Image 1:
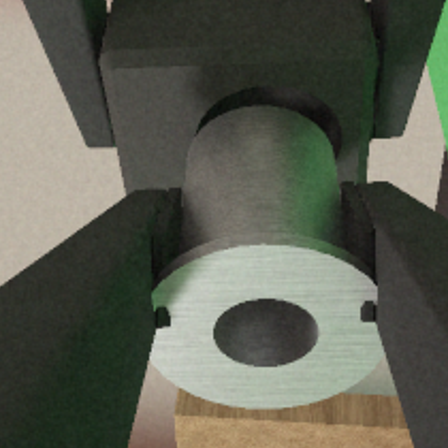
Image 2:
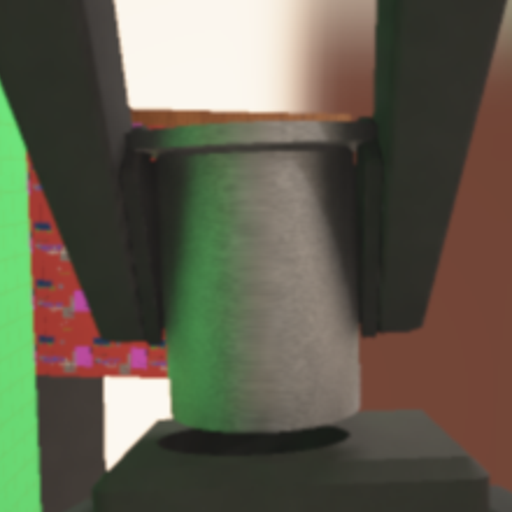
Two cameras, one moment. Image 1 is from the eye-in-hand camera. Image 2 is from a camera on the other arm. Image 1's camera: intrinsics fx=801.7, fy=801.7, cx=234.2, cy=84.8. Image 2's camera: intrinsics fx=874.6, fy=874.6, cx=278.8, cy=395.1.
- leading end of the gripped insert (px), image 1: (260, 165)
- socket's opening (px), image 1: (268, 142)
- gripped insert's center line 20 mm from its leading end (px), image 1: (263, 257)
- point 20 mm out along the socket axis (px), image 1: (273, 239)
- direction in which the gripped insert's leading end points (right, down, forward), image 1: [0.01, -0.57, 0.82]
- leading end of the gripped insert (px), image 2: (265, 407)
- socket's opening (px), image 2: (253, 436)
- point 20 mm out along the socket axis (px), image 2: (247, 274)
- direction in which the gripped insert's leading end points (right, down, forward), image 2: [0.04, 0.97, 0.22]
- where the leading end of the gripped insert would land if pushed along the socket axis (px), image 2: (266, 434)
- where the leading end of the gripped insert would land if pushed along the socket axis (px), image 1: (260, 150)
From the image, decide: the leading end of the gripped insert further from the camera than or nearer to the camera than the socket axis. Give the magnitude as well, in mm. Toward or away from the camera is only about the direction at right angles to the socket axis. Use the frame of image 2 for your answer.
2 mm further
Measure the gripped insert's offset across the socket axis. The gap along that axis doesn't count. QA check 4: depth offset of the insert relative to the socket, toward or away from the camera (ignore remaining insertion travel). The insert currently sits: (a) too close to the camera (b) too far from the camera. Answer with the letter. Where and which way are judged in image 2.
b
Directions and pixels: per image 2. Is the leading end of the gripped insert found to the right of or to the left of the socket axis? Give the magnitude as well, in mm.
2 mm right
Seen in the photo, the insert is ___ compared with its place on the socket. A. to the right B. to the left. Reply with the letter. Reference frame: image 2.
A
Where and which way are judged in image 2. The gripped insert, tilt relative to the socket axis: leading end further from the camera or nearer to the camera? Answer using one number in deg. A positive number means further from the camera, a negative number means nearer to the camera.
5.5
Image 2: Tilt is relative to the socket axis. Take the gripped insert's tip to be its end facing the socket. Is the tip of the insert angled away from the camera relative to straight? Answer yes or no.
yes
